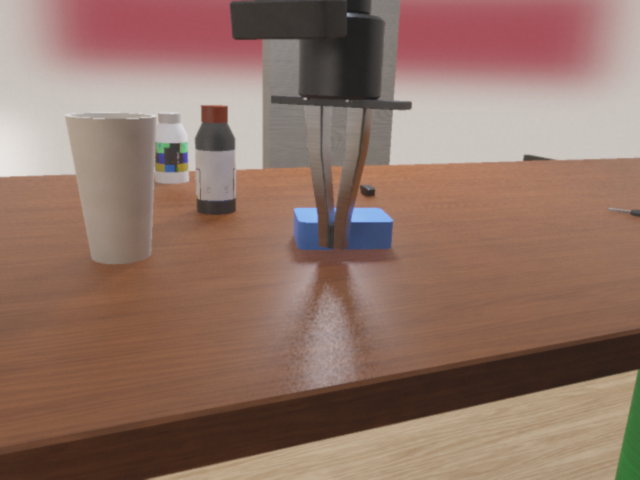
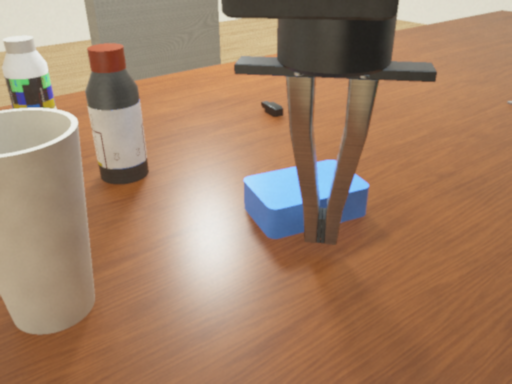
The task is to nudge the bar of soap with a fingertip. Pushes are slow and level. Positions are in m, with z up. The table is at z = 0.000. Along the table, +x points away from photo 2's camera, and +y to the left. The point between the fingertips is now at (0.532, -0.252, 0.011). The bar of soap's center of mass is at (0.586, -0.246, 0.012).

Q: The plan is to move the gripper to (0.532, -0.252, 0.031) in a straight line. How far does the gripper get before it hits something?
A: All the way
